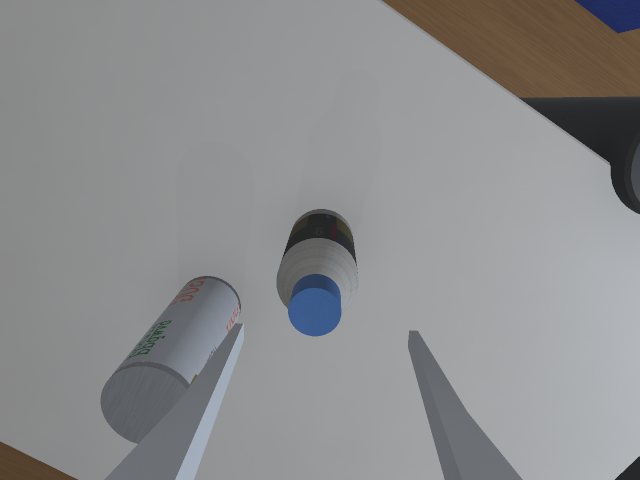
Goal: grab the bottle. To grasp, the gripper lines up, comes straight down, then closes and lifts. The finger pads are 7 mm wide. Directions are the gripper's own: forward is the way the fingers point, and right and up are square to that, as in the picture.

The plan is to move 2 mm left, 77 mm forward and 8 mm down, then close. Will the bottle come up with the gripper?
No.

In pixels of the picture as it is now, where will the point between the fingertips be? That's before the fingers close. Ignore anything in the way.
(323, 276)
